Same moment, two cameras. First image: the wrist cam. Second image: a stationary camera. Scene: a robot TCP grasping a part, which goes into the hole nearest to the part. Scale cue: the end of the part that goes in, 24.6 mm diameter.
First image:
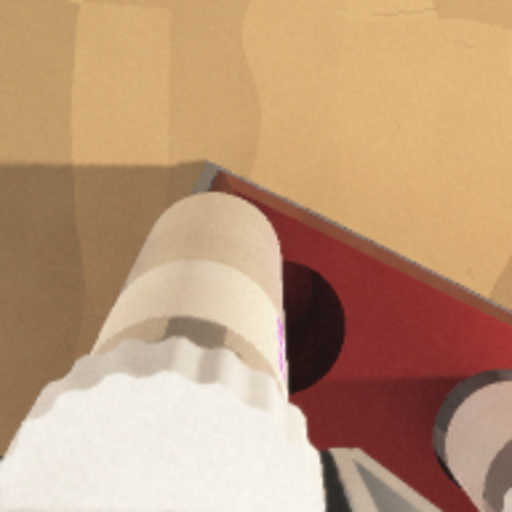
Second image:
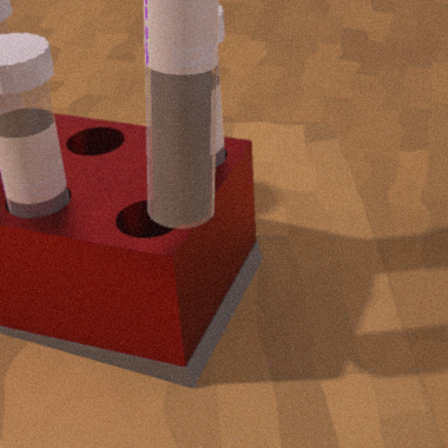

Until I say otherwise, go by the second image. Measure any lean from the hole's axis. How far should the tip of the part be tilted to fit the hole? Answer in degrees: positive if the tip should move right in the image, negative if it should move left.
+5°
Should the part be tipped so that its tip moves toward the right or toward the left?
Its tip should move toward the right.
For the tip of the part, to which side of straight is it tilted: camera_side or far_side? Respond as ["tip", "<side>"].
["tip", "camera_side"]
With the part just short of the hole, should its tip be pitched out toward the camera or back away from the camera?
Back away from the camera
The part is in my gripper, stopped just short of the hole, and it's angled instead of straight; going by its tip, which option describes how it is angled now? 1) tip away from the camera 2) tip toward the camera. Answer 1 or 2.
2
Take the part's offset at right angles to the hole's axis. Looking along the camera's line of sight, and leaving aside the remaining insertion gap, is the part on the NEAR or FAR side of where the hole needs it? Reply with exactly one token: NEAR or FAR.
NEAR
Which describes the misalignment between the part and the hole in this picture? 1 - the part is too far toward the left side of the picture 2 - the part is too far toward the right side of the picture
2
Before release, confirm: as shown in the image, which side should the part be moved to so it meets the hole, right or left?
Left
